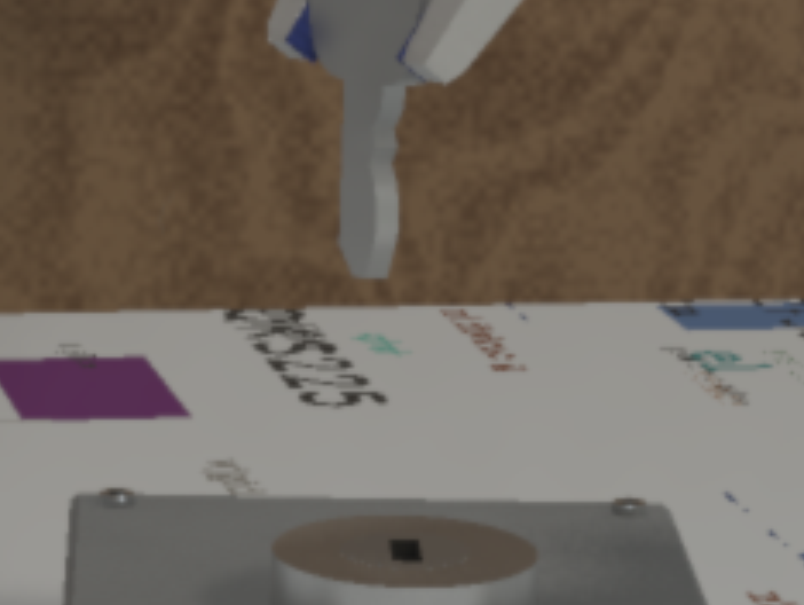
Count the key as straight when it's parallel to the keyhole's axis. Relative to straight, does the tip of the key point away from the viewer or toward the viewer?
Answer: toward

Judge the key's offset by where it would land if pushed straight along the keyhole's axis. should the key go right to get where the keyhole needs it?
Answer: yes
